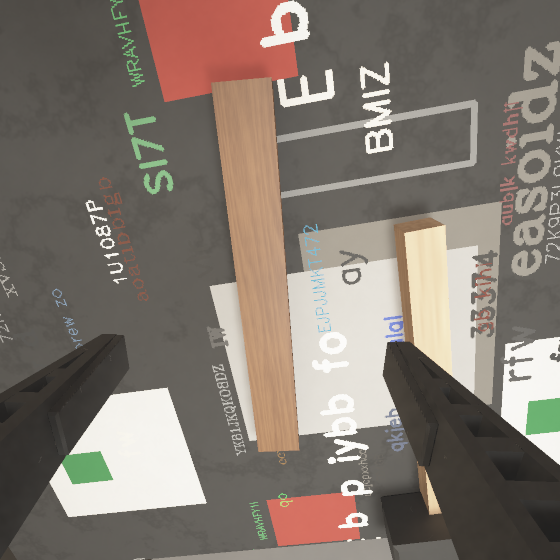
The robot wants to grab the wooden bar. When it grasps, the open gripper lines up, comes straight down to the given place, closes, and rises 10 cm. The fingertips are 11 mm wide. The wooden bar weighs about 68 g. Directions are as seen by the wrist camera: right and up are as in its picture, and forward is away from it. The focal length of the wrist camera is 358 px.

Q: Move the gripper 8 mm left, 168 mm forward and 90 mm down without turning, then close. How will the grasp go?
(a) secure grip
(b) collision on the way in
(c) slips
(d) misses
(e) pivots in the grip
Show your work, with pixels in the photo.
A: Open fingertips: (213, 427) and (307, 430)
Their height above the table: 9 mm
Way in: clear.
The fingers overlap it by 6 mm from their tips.
Width at the pads: 30 mm
Once gripped, the pads press on it head-on.
Weight: about 68 g
Center of mass: (264, 296), 107 mm horizontally from the middle of where it's gripped
The pads can hold that.
Answer: a

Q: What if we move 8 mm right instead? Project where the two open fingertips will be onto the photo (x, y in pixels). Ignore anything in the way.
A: (157, 351) and (414, 358)

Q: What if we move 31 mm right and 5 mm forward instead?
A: (243, 348) and (489, 354)

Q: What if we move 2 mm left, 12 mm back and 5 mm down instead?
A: (97, 383) and (391, 391)

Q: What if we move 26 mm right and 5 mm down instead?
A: (223, 369) and (480, 376)

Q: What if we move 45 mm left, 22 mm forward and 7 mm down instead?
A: (21, 358) and (230, 363)

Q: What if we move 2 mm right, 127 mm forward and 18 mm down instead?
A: (216, 339) and (328, 342)

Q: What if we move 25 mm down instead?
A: (127, 443) and (384, 451)
